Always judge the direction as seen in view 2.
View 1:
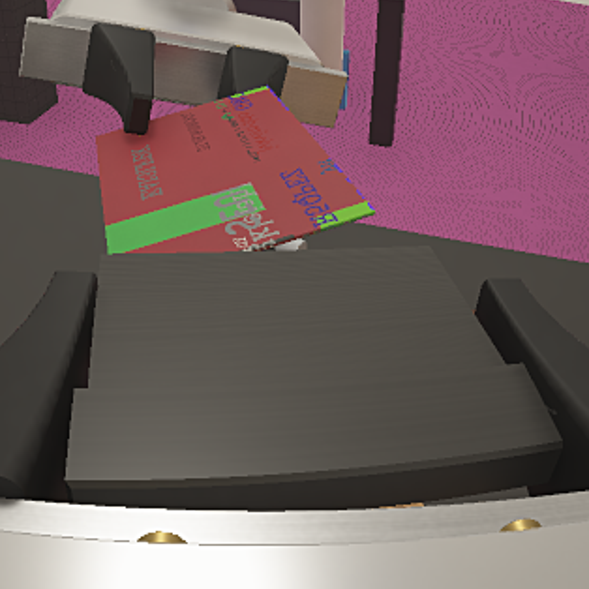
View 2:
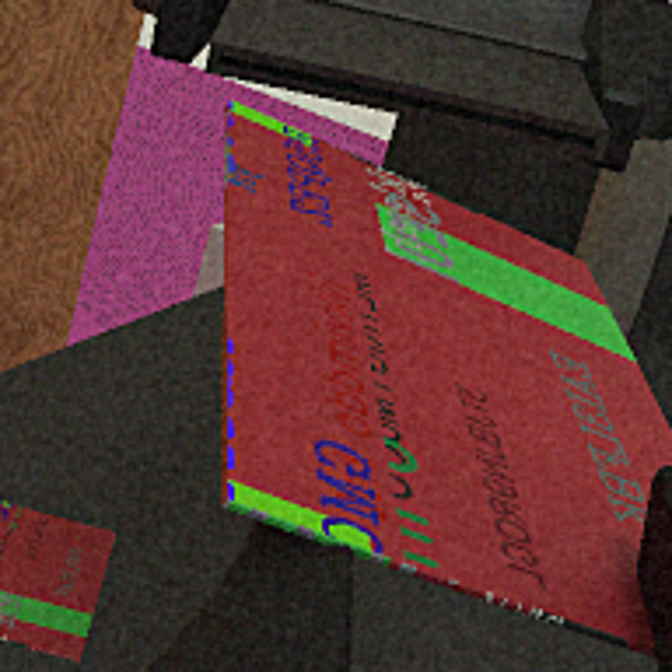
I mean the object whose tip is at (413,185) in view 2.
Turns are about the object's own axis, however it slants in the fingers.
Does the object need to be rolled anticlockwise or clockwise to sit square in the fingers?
anticlockwise
